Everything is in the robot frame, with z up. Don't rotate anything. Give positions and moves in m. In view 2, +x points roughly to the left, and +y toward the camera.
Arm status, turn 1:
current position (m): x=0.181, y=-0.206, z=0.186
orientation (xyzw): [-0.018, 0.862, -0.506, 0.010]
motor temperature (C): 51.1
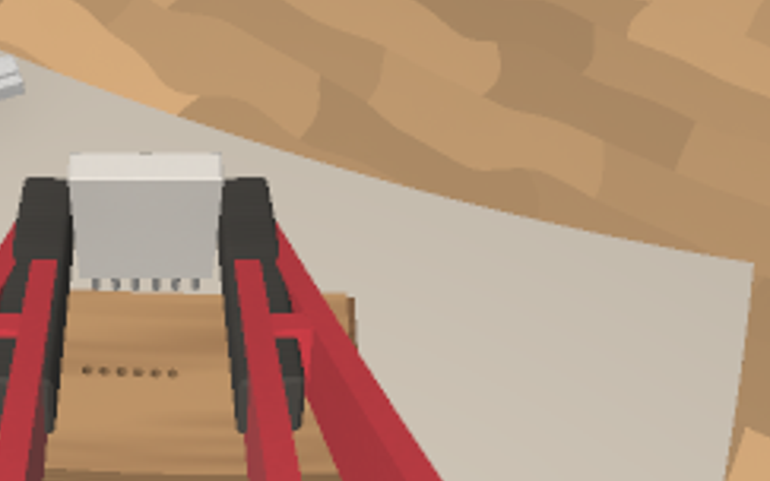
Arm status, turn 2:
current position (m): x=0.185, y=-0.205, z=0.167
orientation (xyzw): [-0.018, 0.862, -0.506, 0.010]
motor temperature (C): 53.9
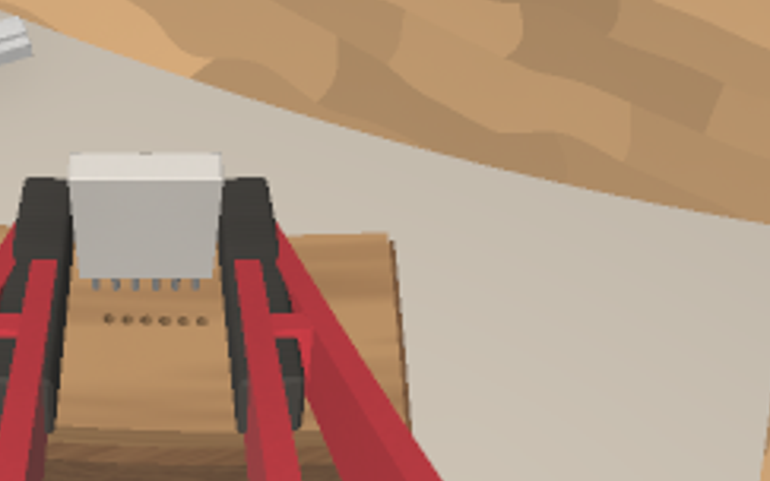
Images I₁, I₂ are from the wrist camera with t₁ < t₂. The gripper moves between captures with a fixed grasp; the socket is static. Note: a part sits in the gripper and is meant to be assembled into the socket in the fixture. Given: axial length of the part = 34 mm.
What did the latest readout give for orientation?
[-0.018, 0.862, -0.506, 0.010]

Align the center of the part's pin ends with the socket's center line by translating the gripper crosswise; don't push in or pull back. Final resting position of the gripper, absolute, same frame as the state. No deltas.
x=0.184, y=-0.205, z=0.167
